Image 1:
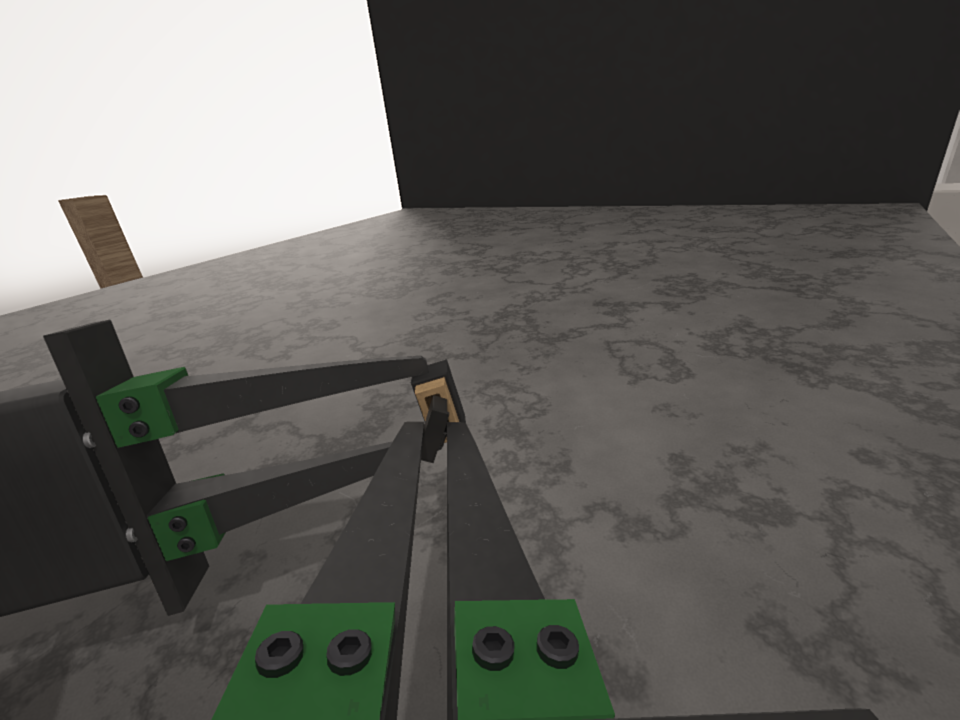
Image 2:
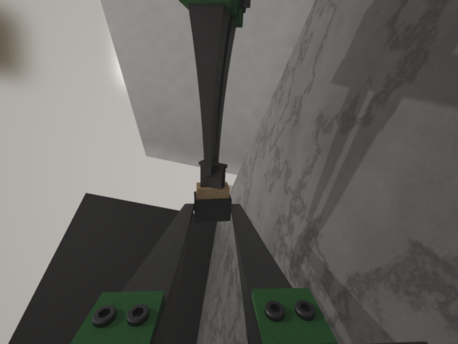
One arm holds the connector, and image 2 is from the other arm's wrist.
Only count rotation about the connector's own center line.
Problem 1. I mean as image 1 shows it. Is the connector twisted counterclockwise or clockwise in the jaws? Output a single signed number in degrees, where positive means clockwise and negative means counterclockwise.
15
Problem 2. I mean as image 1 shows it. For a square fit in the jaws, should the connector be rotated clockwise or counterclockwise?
Counterclockwise
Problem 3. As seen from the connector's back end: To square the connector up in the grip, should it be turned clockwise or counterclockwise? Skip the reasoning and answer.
Counterclockwise
